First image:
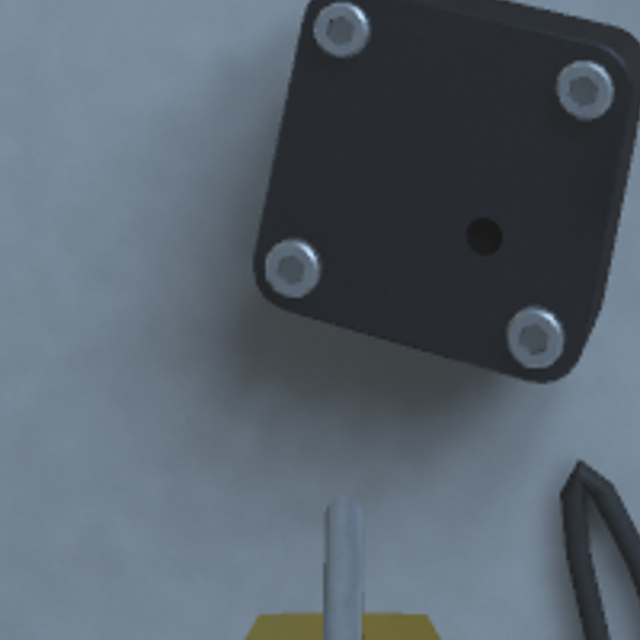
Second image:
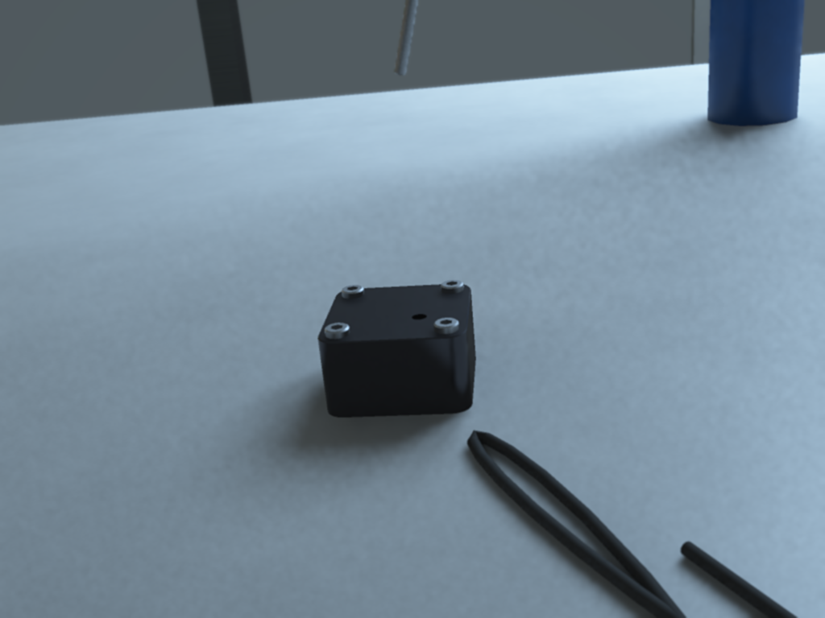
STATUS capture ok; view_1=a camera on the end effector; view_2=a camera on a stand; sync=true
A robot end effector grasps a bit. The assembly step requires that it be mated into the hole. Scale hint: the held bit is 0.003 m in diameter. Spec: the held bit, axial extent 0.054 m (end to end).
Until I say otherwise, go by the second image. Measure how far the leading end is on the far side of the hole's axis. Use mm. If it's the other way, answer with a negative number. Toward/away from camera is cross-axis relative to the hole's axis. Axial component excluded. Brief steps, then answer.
The second image: leading end at [399, 74], hole at [419, 316]
The first image: leading end at [343, 514], hole at [484, 236]
Let g be the gap along the axis, d the offset away from the second image's camera, and s the offset to the right in the second image
s ≈ 0.8 mm
In the second image it looks 59.4 mm out along the axis: 0.92 g + 0.38 d = 59.4
In the first image it looks 23.8 mm out along the axis: 0.26 g - 0.79 d - 0.55 s = 23.8
Solving: g = 68.0 mm, d = -8.3 mm
=> -8.3

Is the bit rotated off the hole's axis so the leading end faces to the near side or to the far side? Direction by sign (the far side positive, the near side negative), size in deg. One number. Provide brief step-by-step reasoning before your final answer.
Leading end at [399, 74]
10 mm back along its center line: [406, 32]
If it were straight, that would be at [395, 31]
The difference has a component of 0.4 px to the near side
At about 0.48 px/mm, that's 0.4 / 0.48 = 0.8 mm
Its tail end leans asin(0.8 / 10) = 5° that way, so its leading end points to the far side
=> 5

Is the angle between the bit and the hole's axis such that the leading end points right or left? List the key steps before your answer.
Leading end at [399, 74]
10 mm back along its center line: [406, 32]
If it were straight, that would be at [395, 31]
The difference has a component of 10.5 px right
At about 4.18 px/mm, that's 10.5 / 4.18 = 2.5 mm
Its tail end leans asin(2.5 / 10) = 14° that way, so its leading end points left
=> left

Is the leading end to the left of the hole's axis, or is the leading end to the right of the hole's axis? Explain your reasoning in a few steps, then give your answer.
Leading end at [399, 74], hole at [419, 316]
Gap along the axis ≈ 67.8 mm
Pushed straight in, it lands at [423, 328]
Its miss has a component of 3.0 px right
Scale that way ≈ 3.66 px/mm
Offset = 3.0 / 3.66 = 0.8 mm
=> right
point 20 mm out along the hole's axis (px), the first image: [452, 274]
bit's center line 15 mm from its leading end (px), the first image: [343, 610]
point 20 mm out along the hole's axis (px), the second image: [412, 248]
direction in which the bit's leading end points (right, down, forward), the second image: [-0.17, 0.88, 0.44]
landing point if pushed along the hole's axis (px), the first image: [484, 312]

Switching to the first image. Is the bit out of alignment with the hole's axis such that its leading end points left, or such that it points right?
left
